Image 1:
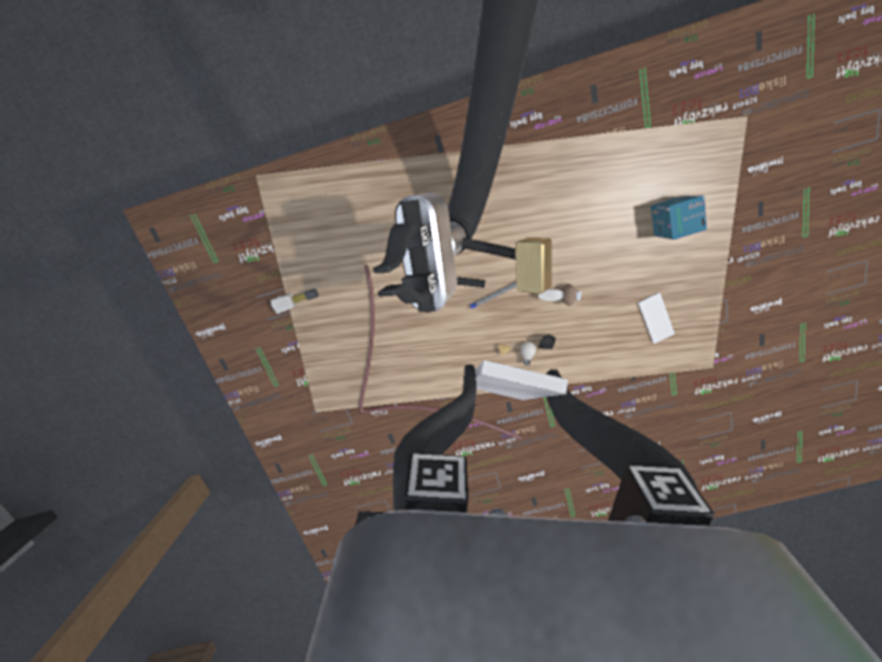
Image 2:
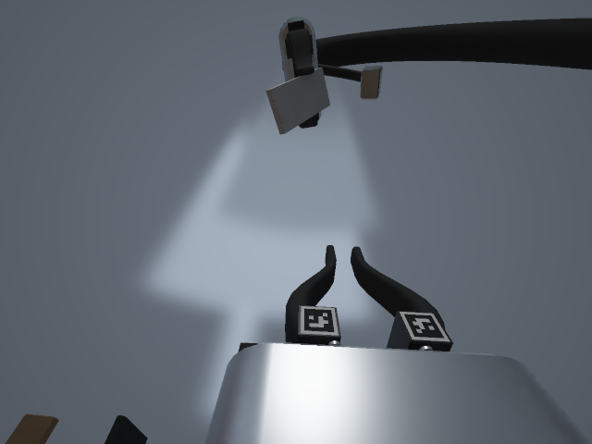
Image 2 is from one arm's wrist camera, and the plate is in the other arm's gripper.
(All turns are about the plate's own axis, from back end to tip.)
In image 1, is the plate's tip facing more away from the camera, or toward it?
away
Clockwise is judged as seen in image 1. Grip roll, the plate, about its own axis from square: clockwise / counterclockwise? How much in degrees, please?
clockwise, 10.0 degrees
